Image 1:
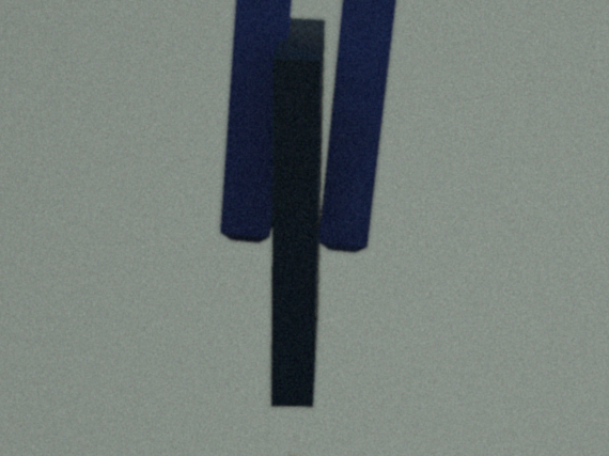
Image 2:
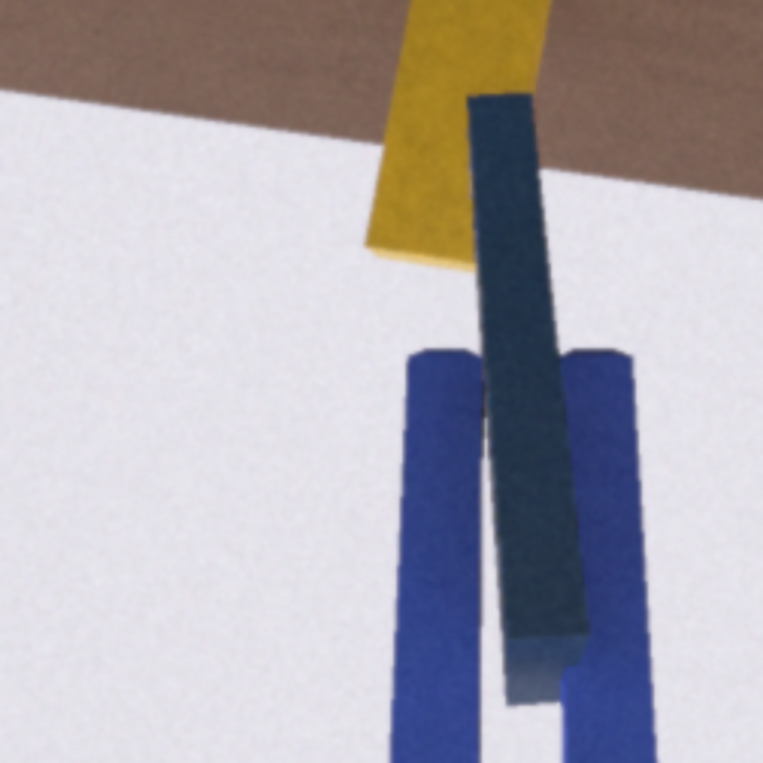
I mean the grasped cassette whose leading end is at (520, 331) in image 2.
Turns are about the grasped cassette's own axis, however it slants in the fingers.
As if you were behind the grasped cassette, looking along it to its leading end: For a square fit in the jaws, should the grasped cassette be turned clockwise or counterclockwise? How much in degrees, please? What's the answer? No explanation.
4° counterclockwise
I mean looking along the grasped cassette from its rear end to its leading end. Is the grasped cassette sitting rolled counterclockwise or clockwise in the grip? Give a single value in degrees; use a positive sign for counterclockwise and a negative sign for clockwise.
-4
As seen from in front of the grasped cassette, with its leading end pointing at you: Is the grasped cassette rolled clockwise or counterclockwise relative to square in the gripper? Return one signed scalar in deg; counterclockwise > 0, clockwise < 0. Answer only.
4
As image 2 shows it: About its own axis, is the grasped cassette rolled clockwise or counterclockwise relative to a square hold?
counterclockwise
